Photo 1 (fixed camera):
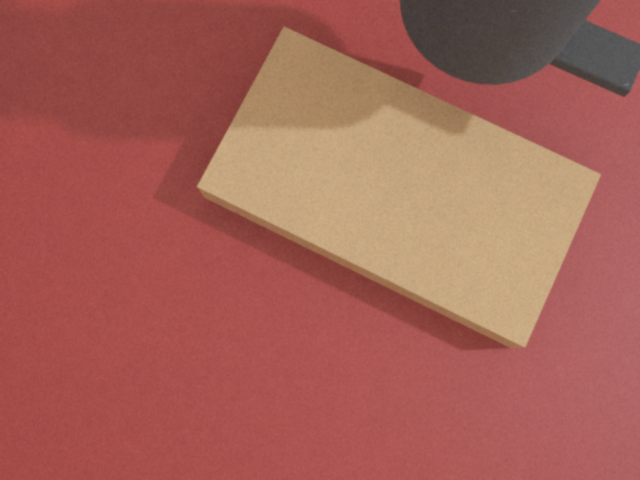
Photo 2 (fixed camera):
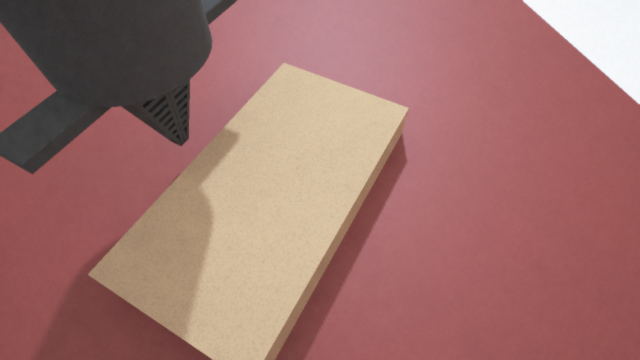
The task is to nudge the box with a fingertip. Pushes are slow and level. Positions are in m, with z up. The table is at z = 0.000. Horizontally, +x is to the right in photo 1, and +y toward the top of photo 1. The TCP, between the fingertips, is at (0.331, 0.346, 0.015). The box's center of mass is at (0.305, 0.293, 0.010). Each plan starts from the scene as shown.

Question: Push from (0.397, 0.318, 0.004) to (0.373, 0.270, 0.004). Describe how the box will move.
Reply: It slides, and turns clockwise by about 20° (seen from above).

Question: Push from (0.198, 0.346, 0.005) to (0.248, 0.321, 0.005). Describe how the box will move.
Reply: It slides along with almost no turn.

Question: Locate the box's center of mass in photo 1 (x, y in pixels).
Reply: (396, 186)

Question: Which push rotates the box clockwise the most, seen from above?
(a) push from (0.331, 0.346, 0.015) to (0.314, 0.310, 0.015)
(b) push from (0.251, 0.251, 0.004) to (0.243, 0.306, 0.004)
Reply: (b)

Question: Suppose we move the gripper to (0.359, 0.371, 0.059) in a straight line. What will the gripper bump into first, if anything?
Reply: Nothing

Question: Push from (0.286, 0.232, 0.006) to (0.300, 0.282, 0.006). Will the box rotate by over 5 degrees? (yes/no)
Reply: no

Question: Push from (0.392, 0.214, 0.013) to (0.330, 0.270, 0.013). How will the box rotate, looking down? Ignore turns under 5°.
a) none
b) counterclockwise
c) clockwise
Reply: a

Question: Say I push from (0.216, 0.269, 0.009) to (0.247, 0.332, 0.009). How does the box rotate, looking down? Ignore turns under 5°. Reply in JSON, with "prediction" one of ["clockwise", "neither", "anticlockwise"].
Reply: {"prediction": "clockwise"}

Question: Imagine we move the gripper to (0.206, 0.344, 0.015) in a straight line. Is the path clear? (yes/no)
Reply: no

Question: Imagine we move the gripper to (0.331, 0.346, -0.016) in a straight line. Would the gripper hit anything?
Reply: Yes

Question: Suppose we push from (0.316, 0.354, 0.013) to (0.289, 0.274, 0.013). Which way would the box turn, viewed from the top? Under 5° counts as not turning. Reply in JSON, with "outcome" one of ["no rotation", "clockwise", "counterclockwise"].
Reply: {"outcome": "counterclockwise"}

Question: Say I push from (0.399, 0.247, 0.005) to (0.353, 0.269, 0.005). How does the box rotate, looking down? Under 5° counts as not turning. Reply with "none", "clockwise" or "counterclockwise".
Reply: none

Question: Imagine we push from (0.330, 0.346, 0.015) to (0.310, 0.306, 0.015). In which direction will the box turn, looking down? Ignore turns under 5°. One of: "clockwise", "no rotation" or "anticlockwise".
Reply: no rotation
